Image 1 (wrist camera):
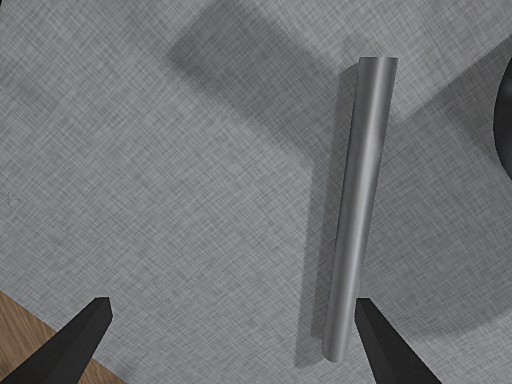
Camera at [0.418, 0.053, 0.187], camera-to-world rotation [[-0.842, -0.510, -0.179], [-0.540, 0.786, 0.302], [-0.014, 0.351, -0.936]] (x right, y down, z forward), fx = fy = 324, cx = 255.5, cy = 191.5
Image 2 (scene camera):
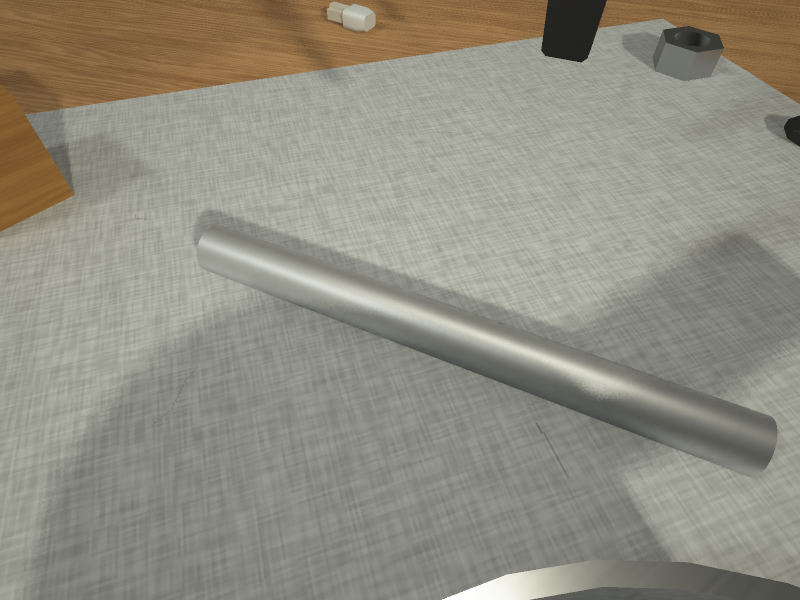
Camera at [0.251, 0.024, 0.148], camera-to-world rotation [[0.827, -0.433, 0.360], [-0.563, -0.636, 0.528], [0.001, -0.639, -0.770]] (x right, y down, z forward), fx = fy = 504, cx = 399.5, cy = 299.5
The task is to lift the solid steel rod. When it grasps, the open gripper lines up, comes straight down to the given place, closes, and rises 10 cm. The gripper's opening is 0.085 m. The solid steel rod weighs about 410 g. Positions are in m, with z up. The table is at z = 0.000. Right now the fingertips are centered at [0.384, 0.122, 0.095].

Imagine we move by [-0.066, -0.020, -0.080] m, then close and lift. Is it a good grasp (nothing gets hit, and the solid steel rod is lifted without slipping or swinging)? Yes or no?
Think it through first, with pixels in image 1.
Open fingertips: [284, 241] and [428, 242]
Their height above the table: 0.016 m
Way in: clear.
The fingers overlap it by 0.003 m from their tips.
They meet a corner or a slope.
That's too steep for friction to hold.
Answer: No
